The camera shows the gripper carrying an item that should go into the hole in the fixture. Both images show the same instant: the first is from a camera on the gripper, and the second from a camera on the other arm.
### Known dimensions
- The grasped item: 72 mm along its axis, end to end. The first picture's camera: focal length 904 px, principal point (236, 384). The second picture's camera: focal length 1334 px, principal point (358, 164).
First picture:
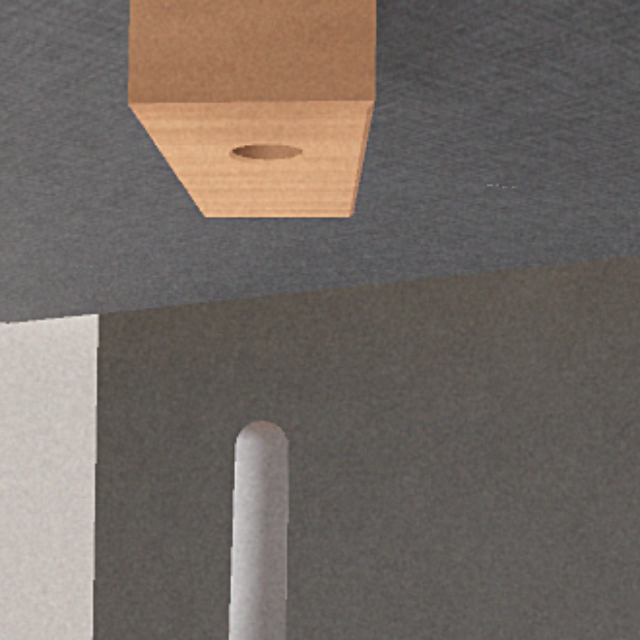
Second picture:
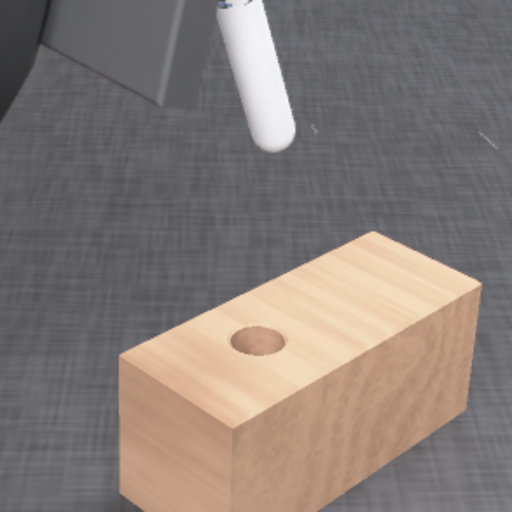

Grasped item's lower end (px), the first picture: (262, 422)
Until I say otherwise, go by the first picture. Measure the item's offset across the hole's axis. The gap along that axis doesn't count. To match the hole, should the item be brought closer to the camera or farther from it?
Closer
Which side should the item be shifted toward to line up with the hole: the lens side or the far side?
the lens side
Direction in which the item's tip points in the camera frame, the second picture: [0.18, 0.75, 0.64]
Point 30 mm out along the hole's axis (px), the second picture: (263, 211)
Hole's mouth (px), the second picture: (257, 338)
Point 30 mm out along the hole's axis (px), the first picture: (264, 339)
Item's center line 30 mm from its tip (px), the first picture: (258, 608)
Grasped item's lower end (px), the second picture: (277, 146)
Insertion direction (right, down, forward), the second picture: [-0.07, 0.90, 0.43]
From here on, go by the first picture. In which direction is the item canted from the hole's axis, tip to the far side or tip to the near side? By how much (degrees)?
Far side, 20°
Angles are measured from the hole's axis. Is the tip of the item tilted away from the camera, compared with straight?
Yes
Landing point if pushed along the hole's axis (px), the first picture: (266, 159)
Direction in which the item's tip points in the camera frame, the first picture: [0.03, -0.94, 0.35]
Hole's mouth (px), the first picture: (267, 154)
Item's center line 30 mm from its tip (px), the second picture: (242, 21)
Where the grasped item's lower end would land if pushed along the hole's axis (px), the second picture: (268, 334)
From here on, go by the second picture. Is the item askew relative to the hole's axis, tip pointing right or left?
Right
